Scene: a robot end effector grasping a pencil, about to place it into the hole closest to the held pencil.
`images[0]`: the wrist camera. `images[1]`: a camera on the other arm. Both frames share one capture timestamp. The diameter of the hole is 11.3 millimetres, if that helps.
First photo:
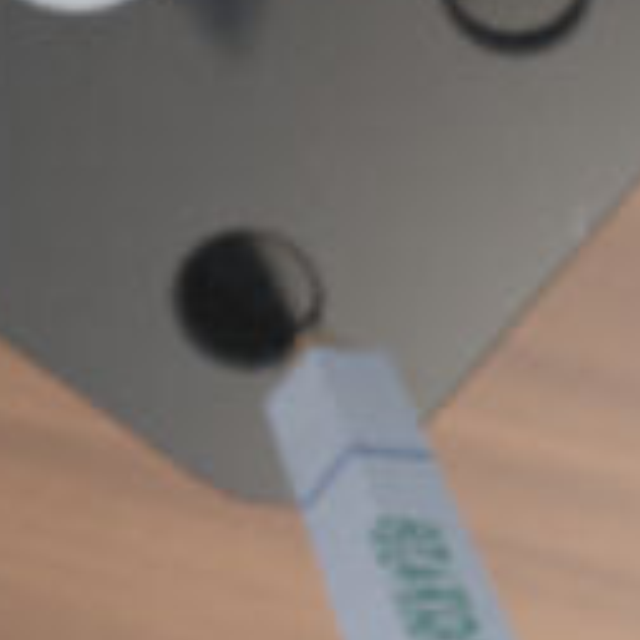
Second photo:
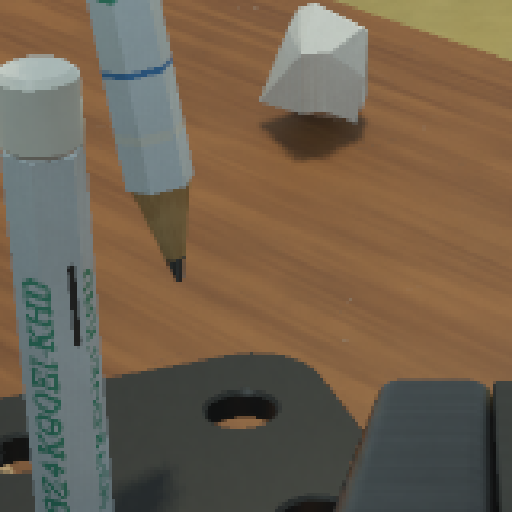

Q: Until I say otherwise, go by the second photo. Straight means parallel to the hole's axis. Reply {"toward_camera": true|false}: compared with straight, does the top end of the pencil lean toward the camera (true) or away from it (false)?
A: {"toward_camera": false}
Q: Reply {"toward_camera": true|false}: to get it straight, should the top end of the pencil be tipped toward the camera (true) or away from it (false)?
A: {"toward_camera": true}
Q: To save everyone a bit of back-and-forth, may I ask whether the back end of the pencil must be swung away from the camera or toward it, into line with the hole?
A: Toward
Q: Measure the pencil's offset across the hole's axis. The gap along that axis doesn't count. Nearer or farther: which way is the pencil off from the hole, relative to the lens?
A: Nearer
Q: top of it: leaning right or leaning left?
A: left
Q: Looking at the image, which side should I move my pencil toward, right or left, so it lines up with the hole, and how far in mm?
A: Right, 8.6 mm
